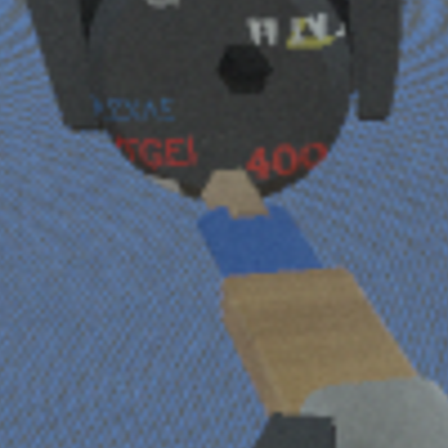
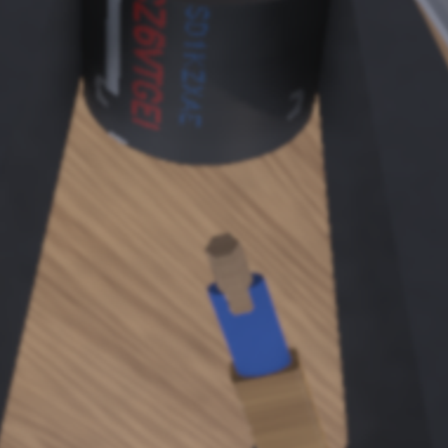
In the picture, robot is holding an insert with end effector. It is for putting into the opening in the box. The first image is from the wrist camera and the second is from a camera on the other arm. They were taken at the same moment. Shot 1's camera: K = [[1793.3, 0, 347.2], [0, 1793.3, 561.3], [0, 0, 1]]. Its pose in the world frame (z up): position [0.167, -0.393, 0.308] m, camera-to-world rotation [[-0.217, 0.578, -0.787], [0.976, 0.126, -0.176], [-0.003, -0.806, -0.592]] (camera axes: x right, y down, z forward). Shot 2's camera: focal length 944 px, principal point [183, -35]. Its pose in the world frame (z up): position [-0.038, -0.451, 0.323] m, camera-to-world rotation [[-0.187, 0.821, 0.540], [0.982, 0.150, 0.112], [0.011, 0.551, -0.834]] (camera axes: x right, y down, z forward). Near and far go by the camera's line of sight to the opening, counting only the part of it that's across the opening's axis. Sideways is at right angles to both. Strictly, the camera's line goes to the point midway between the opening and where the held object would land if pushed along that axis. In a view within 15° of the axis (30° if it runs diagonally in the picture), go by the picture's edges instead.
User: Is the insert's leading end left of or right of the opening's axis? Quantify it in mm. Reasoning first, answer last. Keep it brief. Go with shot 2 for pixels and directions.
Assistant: Tip at [221, 245], opening at [223, 108]
Gap along the axis ≈ 21.7 mm
Pushed straight in, it lands at [236, 93]
Its miss has a component of 11.7 px right
Scale that way ≈ 9.88 px/mm
Offset = 11.7 / 9.88 = 1.2 mm
Final answer: right, 1.2 mm

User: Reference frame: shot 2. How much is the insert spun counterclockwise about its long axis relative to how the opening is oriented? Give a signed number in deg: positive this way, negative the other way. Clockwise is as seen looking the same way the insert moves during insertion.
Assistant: -5

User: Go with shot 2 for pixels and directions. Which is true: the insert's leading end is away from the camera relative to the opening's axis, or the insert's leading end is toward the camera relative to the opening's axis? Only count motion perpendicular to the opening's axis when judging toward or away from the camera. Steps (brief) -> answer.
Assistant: Shot 2: tip at [221, 245], opening at [223, 108]
Shot 1: tip at [228, 192], opening at [244, 69]
Let g be the gap along the axis, d the offset away from shot 2's camera, and s the offset to the right in shot 2
s ≈ 1.2 mm
In shot 2 it looks 15.3 mm out along the axis: 0.78 g - 0.62 d = 15.3
In shot 1 it looks 8.8 mm out along the axis: 0.33 g + 0.82 d - 0.47 s = 8.8
Solving: g = 21.7 mm, d = 2.7 mm
Final answer: away

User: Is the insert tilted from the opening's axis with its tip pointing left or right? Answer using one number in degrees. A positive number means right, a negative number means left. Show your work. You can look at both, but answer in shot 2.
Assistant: Tip at [221, 245]
30 mm back along its center line: [280, 411]
If it were straight, that would be at [206, 410]
The difference has a component of 73.6 px right
At about 7.77 px/mm, that's 73.6 / 7.77 = 9.5 mm
Its back end leans asin(9.5 / 30) = 18° that way, so its tip points left
Final answer: -18
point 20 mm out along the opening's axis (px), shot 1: [211, 151]
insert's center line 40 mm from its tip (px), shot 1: [356, 421]
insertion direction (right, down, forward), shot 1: [0.08, -0.54, 0.84]
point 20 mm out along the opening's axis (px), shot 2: [210, 251]
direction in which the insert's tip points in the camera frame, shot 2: [-0.27, -0.85, -0.46]
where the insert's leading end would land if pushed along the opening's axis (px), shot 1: [262, 99]
